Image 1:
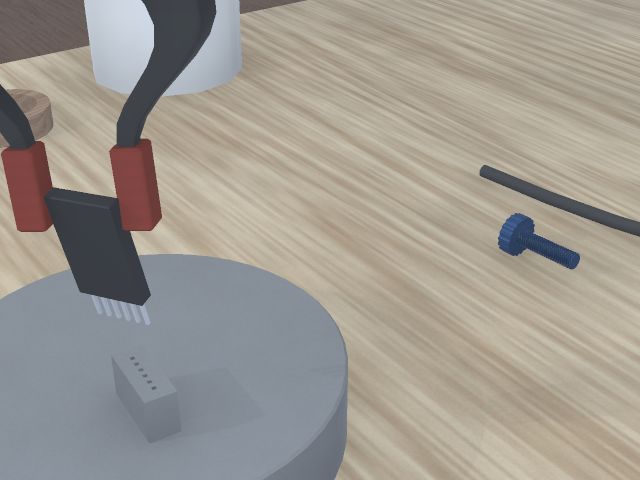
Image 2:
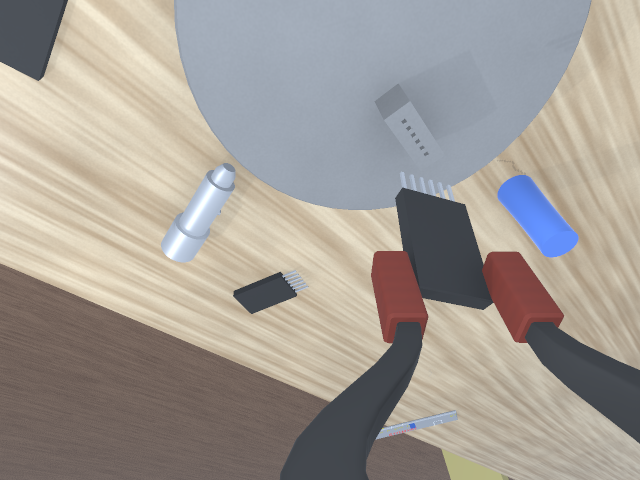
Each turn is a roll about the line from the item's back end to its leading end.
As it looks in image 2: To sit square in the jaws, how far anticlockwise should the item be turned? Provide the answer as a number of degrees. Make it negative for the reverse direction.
16.8
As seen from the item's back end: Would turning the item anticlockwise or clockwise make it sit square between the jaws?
Anticlockwise
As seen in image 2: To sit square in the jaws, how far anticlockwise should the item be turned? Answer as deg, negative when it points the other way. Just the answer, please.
16.8
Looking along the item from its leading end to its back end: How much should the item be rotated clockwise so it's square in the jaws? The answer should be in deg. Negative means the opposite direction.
16.8
